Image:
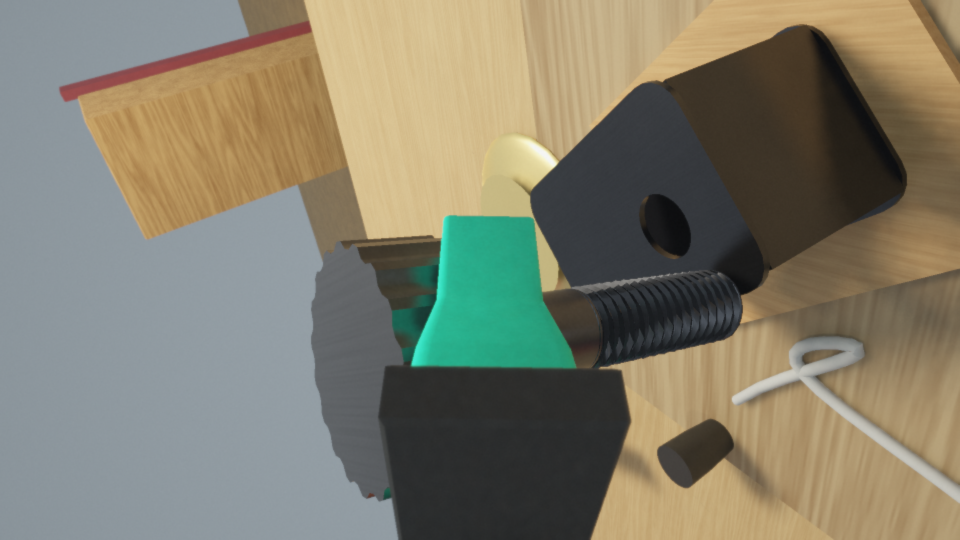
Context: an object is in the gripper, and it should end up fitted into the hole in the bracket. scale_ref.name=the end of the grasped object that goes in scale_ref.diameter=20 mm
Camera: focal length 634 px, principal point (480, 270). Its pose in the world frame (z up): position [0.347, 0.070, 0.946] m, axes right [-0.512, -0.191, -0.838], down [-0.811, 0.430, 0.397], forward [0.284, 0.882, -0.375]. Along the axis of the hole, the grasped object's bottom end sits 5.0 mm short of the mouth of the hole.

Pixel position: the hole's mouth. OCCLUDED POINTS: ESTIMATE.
(664, 226)
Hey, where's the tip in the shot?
(713, 304)
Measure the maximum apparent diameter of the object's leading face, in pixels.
67
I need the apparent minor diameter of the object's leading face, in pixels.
55
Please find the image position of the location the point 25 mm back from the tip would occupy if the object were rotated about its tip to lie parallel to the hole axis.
(645, 345)
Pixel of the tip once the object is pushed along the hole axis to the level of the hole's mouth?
(725, 297)
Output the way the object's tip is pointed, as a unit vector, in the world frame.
[-0.21, 0.27, -0.94]
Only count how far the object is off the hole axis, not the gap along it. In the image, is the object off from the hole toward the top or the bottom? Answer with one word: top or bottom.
bottom
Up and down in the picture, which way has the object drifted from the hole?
Down
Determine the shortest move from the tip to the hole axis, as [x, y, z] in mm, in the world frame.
[26.4, 3.0, 0.0]
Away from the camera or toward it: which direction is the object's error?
Toward the camera.
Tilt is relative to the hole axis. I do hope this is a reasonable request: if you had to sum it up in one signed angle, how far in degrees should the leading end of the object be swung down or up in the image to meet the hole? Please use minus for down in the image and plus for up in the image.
+14°
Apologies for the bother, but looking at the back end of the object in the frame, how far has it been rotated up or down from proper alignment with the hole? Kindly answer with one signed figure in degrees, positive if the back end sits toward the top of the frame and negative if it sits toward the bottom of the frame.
+14°
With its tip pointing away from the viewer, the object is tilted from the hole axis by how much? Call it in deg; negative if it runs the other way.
14
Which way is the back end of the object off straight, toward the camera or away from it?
Toward the camera, by 14°.
